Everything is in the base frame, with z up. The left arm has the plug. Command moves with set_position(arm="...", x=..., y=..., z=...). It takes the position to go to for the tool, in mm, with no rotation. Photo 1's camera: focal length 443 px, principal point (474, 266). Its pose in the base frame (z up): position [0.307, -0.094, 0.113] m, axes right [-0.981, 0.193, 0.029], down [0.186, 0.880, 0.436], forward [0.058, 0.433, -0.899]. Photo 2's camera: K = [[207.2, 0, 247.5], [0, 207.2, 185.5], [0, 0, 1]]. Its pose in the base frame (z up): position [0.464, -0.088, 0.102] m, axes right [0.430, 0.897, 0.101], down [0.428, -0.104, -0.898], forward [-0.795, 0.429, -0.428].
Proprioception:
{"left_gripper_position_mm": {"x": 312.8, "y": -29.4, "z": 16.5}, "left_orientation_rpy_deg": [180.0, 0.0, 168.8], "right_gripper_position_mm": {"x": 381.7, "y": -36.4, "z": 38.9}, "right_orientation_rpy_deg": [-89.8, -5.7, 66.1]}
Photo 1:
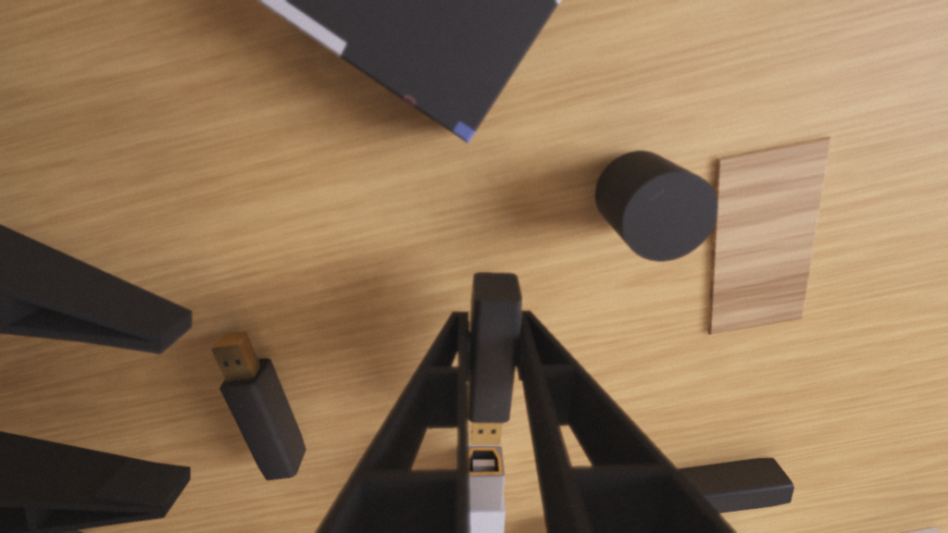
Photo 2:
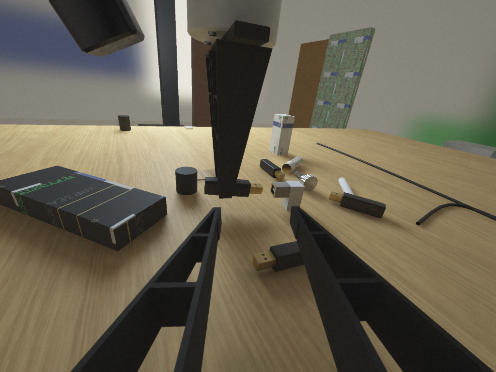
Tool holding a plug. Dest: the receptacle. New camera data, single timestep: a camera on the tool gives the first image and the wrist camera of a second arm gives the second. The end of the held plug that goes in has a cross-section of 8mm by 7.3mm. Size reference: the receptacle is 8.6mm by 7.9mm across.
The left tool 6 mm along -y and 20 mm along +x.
set_position(arm="left", x=332.8, y=-35.4, z=16.5)
